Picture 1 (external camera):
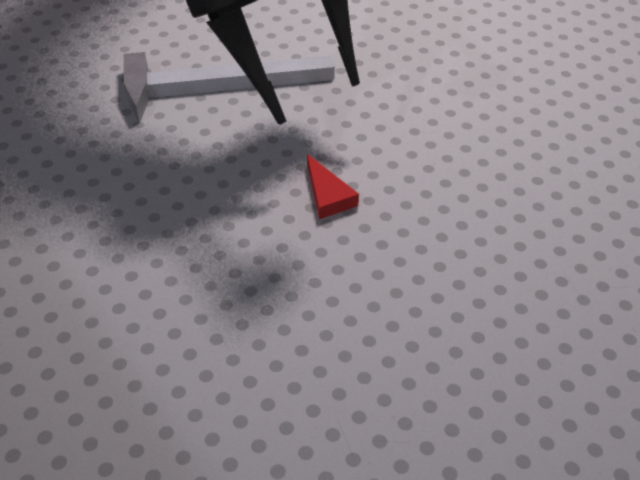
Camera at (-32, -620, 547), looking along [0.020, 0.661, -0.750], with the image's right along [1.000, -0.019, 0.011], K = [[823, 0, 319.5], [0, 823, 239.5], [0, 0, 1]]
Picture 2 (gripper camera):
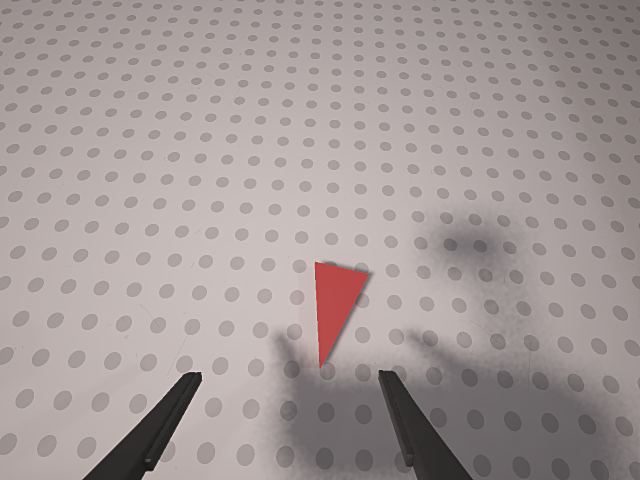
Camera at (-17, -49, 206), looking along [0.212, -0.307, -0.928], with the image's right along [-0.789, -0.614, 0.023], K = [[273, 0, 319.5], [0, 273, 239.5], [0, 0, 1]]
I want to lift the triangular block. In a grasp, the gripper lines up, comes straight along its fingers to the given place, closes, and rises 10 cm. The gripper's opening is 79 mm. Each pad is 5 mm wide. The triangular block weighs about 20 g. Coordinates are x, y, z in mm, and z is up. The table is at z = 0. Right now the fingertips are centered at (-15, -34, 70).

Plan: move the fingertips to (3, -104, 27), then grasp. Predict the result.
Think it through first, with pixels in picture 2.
Open fingertips: (283, 261) and (397, 261)
Their height above the table: 27 mm
Way in: clear.
Between the pads: nothing. They close 16 mm to the side of it.
Answer: The fingers miss it, and close on air.
